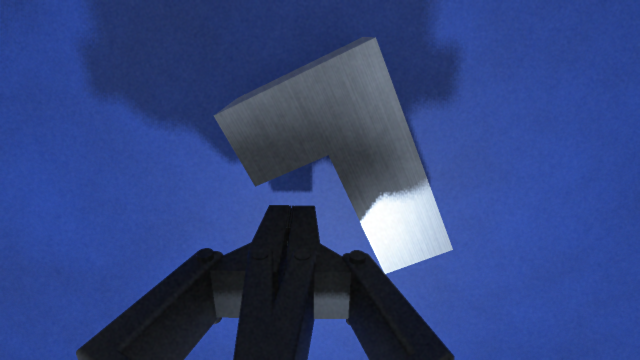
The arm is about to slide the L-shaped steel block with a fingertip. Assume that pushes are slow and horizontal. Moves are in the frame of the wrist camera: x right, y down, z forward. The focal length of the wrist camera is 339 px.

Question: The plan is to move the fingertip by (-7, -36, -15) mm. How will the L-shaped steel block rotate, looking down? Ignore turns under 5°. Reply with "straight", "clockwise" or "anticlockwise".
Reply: clockwise

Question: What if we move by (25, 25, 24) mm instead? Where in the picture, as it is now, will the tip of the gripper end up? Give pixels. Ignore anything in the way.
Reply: (352, 272)
